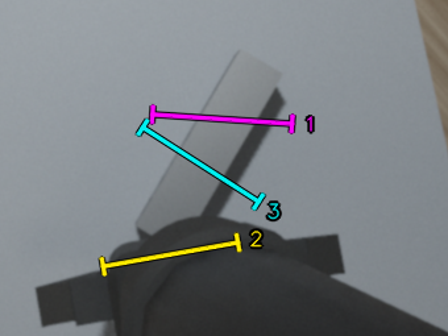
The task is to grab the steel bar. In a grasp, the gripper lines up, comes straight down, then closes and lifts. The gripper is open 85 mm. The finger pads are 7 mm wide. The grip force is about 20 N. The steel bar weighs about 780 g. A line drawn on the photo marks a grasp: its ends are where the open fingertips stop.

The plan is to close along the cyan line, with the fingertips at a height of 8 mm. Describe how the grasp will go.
It's held firmly, and lifts cleanly.
